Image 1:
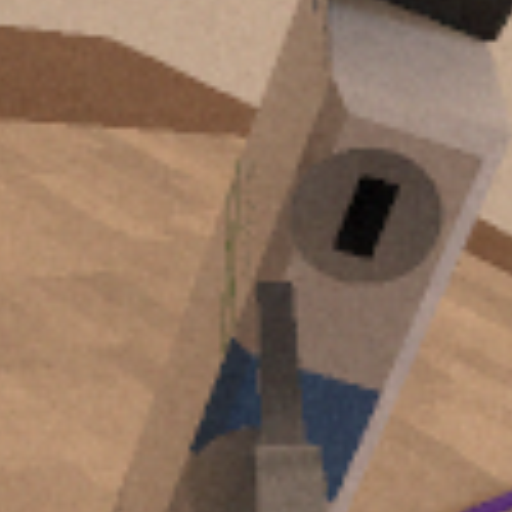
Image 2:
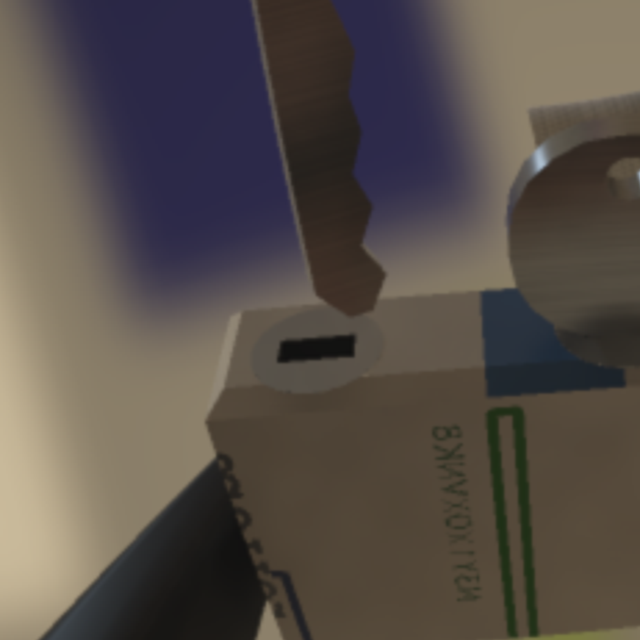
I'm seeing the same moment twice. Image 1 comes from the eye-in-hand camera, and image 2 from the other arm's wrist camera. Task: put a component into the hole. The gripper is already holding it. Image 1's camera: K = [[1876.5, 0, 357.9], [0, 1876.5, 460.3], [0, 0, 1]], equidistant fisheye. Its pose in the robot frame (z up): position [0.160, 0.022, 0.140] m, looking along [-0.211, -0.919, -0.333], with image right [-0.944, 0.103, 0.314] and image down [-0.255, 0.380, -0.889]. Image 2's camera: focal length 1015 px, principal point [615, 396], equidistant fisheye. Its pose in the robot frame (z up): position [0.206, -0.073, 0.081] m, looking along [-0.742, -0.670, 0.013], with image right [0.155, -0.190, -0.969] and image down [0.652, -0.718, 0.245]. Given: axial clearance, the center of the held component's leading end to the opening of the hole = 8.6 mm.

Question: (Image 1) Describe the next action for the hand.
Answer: Roll the component 20° clockwise, as seen from its rear end. Move the component 7.6 mm right and 2.8 mm toward the camera. Then push it straight in.
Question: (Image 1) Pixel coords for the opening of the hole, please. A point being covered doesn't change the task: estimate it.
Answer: [365, 217]
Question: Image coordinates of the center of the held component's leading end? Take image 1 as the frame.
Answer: [274, 302]
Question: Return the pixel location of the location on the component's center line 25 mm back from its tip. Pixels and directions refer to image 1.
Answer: [283, 475]
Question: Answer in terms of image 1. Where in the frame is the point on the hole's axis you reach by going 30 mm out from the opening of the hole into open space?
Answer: [384, 414]
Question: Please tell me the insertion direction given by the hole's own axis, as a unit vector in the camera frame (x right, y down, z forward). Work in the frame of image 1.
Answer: [-0.04, -0.56, 0.83]
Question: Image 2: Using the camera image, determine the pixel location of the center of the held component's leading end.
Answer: [357, 305]
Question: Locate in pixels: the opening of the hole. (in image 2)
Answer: [316, 348]
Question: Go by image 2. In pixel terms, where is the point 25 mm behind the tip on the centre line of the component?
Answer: [303, 12]
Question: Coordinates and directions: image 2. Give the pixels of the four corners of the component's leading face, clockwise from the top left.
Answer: [341, 300], [364, 293], [373, 310], [350, 317]
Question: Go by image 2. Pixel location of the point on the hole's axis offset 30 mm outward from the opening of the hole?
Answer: [260, 38]
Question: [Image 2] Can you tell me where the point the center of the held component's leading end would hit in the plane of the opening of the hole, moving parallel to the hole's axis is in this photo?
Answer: [371, 386]
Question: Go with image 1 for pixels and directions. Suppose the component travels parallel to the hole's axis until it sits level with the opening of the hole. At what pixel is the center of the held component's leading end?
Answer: [274, 251]
